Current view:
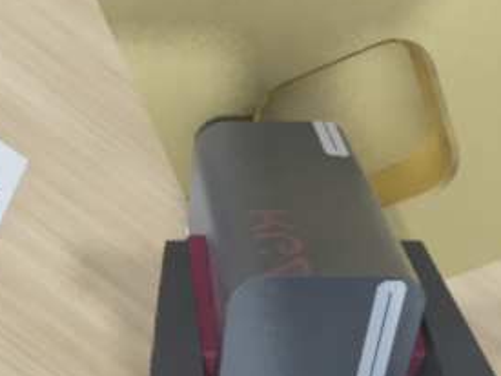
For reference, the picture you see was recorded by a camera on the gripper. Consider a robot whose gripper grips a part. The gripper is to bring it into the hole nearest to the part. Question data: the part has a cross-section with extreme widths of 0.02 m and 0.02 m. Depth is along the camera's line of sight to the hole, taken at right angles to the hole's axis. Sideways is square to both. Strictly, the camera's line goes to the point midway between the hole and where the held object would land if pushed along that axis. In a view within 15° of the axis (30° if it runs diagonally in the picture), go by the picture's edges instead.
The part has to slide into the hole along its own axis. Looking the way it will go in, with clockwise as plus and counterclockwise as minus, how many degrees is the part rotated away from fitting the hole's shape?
+26°
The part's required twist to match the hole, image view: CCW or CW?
CCW
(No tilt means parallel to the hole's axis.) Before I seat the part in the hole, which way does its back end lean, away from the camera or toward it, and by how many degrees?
Away from the camera, by 6 degrees.
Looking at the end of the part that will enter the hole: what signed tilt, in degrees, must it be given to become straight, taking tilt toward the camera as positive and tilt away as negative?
-6°
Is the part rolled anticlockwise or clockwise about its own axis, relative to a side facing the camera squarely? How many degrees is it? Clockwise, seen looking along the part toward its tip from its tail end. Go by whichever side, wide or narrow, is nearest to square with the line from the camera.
22 degrees clockwise
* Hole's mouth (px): (357, 143)
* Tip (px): (264, 189)
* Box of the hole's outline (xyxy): [248, 31, 462, 242]
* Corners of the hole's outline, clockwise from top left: (248, 103), (418, 31), (462, 181), (303, 242)
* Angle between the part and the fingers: 18 degrees
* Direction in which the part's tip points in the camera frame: [0.00, -0.60, 0.80]
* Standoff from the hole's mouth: 0.36 cm
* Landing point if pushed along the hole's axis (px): (260, 178)
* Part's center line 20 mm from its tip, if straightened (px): (287, 262)
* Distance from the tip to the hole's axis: 1.32 cm
